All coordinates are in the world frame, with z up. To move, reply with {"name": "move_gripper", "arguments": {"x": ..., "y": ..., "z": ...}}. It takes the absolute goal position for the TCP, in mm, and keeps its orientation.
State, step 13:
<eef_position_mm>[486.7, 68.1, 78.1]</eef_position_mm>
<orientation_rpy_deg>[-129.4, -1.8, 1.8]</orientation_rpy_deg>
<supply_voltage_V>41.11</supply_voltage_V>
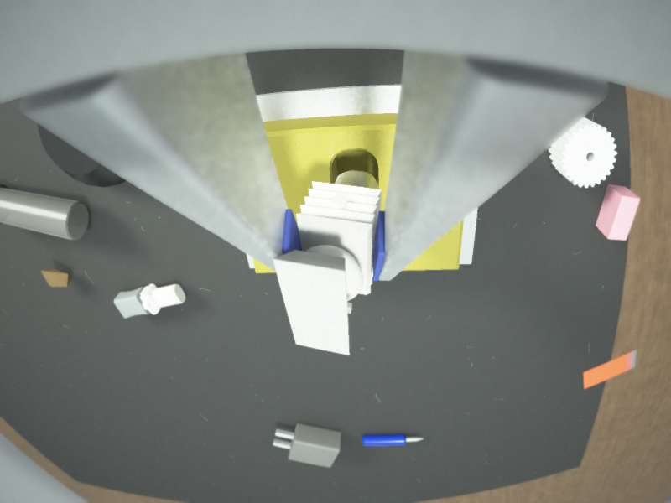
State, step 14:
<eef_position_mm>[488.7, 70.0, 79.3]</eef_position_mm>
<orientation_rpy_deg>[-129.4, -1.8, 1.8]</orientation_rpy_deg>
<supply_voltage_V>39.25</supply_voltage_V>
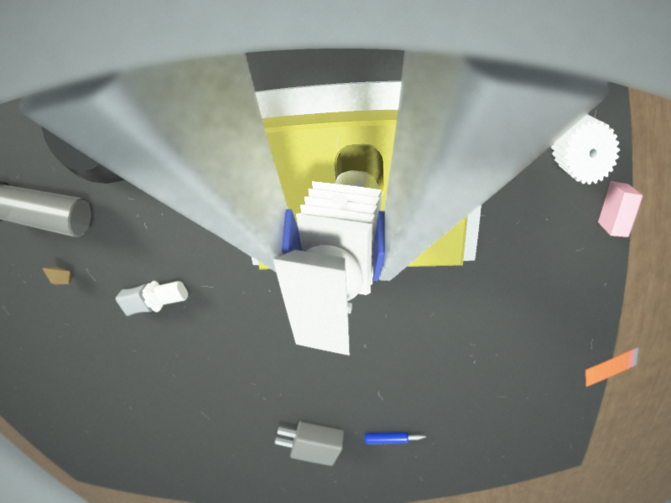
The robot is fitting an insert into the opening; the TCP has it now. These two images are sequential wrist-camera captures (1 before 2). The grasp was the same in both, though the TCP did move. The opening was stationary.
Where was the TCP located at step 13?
[486.7, 68.1, 78.1]

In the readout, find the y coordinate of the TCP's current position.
70.0 mm
